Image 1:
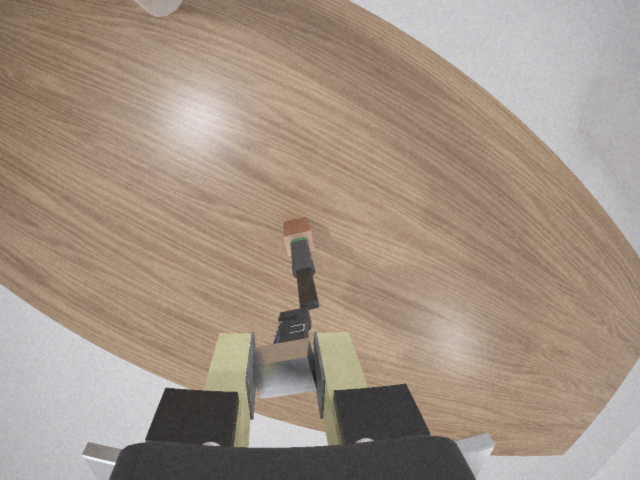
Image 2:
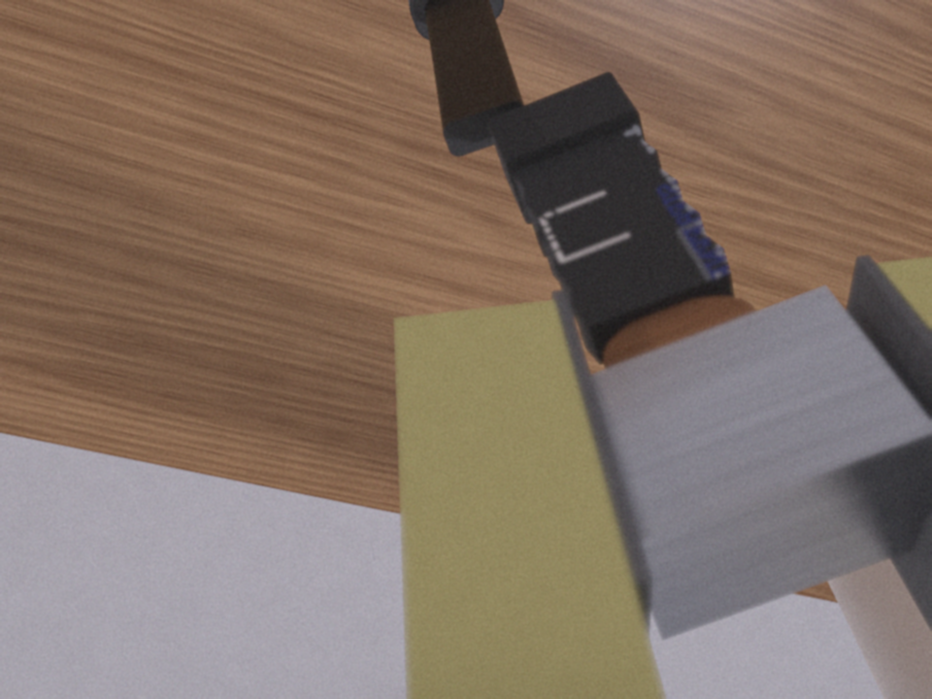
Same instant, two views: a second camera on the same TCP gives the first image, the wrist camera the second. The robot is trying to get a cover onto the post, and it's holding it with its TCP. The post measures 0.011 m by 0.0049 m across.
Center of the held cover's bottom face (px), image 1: (295, 317)
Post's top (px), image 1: (309, 306)
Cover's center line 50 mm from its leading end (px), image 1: (286, 364)
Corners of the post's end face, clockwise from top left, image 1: (299, 304), (318, 300), (320, 307), (301, 312)
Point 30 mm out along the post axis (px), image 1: (314, 334)
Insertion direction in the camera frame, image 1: [-0.11, -0.28, 0.95]
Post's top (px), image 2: (486, 129)
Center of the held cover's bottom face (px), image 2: (557, 127)
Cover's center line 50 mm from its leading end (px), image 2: (726, 433)
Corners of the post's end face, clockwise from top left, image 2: (439, 126), (522, 97), (532, 131), (452, 159)
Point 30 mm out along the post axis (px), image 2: (515, 248)
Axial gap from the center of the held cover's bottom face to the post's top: 8 mm
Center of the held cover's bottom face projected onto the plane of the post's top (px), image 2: (547, 102)
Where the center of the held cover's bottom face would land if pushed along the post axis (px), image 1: (295, 310)
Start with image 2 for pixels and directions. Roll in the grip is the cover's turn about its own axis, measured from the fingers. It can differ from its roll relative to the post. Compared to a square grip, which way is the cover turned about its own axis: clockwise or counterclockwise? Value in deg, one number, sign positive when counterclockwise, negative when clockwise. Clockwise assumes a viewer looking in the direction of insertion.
14
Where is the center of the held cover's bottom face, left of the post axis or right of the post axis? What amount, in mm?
Right, 8 mm
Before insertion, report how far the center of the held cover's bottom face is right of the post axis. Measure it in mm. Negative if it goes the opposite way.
8
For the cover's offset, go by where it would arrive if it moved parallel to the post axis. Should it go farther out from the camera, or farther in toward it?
Farther out from the camera, 1 mm.
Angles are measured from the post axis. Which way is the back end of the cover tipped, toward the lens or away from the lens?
Away from the lens
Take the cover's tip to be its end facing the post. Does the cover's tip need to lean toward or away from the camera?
It needs to lean away from the camera.
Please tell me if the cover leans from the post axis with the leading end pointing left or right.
Left
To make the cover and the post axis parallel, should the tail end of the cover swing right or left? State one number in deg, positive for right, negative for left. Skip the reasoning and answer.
-5
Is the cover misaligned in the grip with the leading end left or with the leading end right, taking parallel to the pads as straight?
Left
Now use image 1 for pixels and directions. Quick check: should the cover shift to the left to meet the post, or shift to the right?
It should shift to the right.
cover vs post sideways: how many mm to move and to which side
8 mm, right
